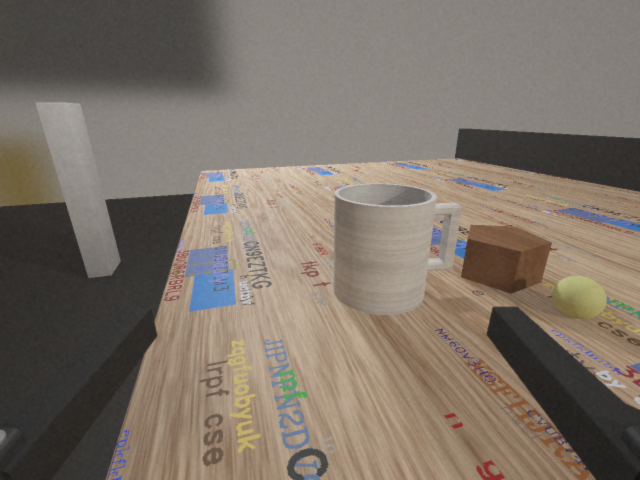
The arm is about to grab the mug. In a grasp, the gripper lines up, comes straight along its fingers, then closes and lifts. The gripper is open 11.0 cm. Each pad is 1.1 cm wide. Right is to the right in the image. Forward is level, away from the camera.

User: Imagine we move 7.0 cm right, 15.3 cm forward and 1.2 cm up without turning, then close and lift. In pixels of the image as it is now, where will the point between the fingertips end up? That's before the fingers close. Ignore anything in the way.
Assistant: [412, 186]

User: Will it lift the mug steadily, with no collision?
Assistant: No.

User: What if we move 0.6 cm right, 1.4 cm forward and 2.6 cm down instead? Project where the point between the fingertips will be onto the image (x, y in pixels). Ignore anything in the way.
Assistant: [336, 355]

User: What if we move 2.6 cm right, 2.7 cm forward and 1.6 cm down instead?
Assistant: [382, 314]

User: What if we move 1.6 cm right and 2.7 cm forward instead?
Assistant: [360, 281]

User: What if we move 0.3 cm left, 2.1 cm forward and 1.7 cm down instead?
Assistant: [313, 325]

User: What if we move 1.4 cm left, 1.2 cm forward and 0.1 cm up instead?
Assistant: [283, 300]

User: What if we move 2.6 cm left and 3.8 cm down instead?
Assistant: [251, 407]

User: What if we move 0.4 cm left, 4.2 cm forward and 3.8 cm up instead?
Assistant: [311, 181]

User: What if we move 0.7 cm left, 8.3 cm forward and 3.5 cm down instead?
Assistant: [310, 287]
